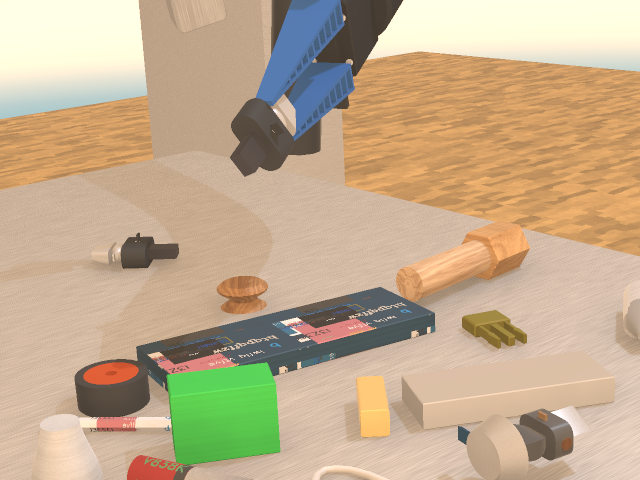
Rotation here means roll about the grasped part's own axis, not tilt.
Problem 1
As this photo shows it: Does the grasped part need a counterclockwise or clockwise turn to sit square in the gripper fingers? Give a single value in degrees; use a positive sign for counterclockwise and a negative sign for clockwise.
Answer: -27

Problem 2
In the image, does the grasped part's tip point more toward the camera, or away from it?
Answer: toward
